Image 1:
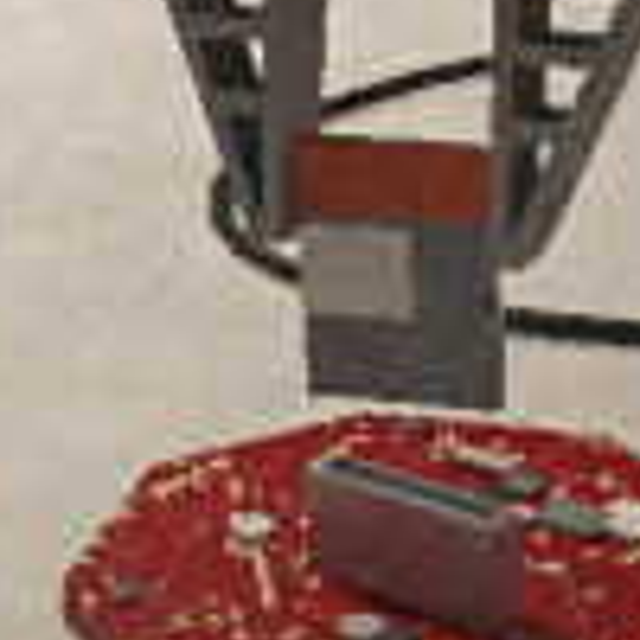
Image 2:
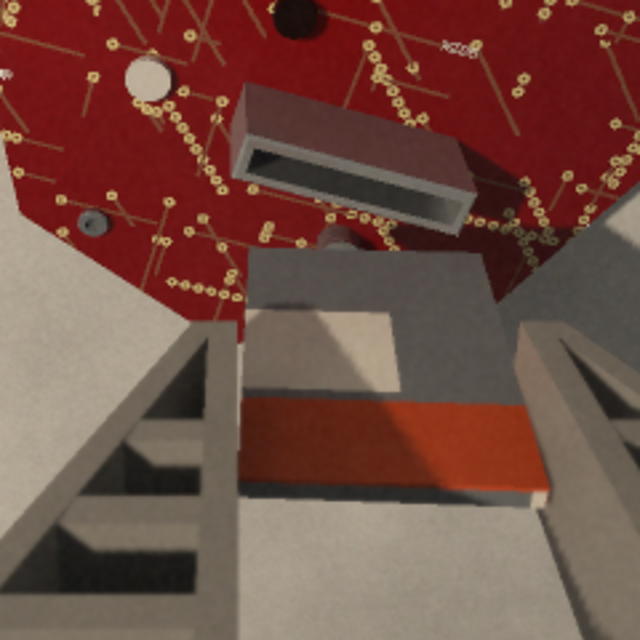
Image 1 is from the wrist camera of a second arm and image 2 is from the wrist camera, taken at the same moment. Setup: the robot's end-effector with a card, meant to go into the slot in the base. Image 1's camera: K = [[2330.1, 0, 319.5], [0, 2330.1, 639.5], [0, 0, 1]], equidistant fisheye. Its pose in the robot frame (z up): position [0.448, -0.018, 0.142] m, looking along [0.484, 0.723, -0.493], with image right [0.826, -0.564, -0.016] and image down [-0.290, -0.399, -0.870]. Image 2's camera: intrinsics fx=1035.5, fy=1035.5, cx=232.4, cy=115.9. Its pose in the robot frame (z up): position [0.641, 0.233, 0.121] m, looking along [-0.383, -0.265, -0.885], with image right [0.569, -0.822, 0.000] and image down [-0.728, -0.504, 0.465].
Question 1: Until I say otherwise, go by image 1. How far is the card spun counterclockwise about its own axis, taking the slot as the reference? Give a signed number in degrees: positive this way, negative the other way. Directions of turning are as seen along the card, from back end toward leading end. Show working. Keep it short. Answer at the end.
Across its leading end, its midline runs from (310, 392) to (503, 410)
Matched to the slot, that would run from (325, 382) to (490, 421)
So it's rolled about 17° counterclockwise
Final answer: +17
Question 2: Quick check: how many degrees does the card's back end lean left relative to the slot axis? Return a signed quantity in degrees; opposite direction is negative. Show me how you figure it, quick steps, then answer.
Leading end at (405, 401)
30 mm back along its center line: (395, 156)
If it were straight, that would be at (405, 158)
The difference has a component of 10.0 px left
At about 8.87 px/mm, that's 10.0 / 8.87 = 1.1 mm
Its back end leans asin(1.1 / 30) = 2° that way, so its leading end points right
Final answer: +2
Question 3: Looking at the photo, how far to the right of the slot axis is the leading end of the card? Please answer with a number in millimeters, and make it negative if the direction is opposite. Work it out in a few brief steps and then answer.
Leading end at (405, 401), slot at (411, 488)
Gap along the axis ≈ 11.9 mm
Pushed straight in, it lands at (405, 491)
Its miss has a component of 5.9 px left
Scale that way ≈ 8.32 px/mm
Offset = 5.9 / 8.32 = 0.7 mm
Final answer: -0.7
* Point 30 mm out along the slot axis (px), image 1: (411, 253)
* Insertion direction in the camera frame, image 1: [0.02, 0.87, 0.49]
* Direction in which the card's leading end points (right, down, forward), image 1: [0.05, 0.88, 0.47]
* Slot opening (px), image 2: (355, 187)
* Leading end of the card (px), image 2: (363, 257)
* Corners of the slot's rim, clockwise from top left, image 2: (254, 148), (463, 202), (452, 226), (245, 172)
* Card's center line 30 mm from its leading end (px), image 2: (389, 475)
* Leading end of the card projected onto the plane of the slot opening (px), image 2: (352, 196)
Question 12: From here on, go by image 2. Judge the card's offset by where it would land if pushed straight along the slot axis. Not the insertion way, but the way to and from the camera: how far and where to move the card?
1.1 mm closer to the camera
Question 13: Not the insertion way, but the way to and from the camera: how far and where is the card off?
1.1 mm too far from the camera
